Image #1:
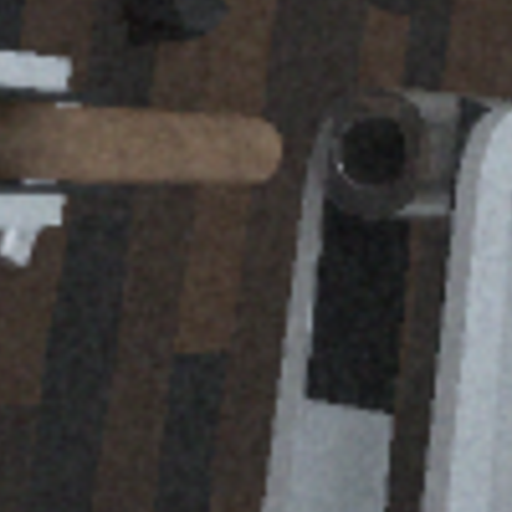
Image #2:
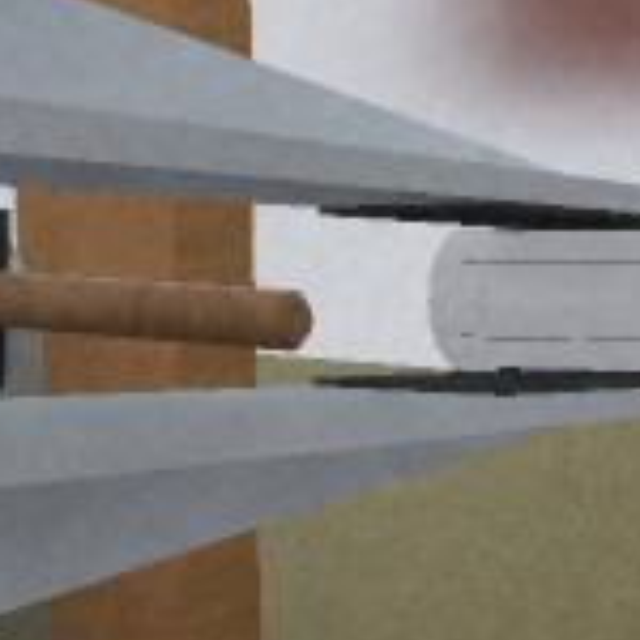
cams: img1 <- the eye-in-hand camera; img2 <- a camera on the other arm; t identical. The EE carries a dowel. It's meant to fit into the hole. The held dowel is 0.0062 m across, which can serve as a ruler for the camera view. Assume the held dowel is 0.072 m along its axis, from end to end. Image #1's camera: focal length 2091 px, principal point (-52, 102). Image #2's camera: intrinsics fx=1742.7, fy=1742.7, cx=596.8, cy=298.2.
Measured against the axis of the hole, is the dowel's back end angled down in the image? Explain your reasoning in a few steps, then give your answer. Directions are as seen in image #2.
Leading end at (299, 321)
30 mm back along its center line: (72, 304)
If it were straight, that would be at (70, 317)
The difference has a component of 12.5 px up in the image
At about 9.22 px/mm, that's 12.5 / 9.22 = 1.4 mm
Its back end leans asin(1.4 / 30) = 3° that way, so its leading end points down in the image
=> no
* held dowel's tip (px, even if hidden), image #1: (255, 150)
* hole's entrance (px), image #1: (370, 152)
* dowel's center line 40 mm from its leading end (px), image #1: (24, 140)
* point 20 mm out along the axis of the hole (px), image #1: (273, 149)
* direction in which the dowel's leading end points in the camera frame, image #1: [0.58, 0.04, 0.81]
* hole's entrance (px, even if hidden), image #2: (464, 298)
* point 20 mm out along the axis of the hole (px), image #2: (293, 296)
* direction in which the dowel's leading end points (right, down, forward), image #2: [0.90, 0.05, -0.44]
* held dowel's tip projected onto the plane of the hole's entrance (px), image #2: (463, 324)
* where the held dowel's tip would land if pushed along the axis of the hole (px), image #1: (349, 153)
